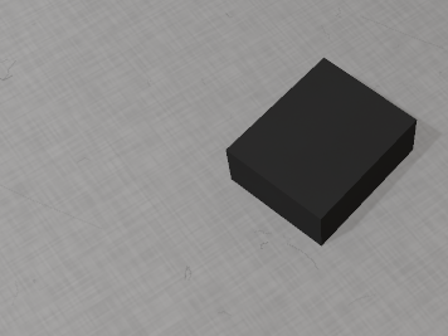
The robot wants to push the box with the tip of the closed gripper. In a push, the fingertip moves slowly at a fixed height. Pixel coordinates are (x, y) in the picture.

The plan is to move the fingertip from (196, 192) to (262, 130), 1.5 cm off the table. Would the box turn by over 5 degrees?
Yes
